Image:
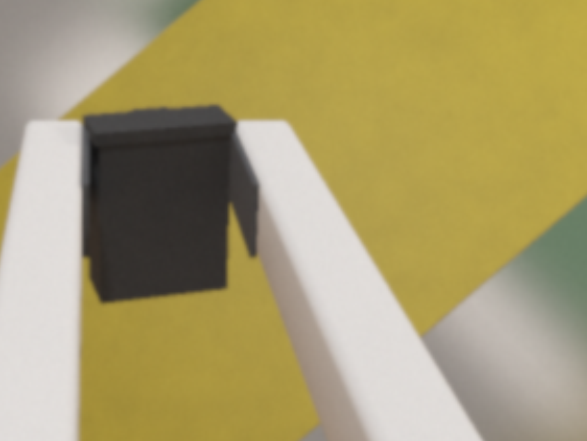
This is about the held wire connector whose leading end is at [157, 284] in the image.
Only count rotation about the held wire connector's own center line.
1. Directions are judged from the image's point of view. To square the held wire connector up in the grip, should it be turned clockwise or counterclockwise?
clockwise
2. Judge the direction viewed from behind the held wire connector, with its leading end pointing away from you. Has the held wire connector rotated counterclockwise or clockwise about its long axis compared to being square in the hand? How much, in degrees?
12 deg counterclockwise
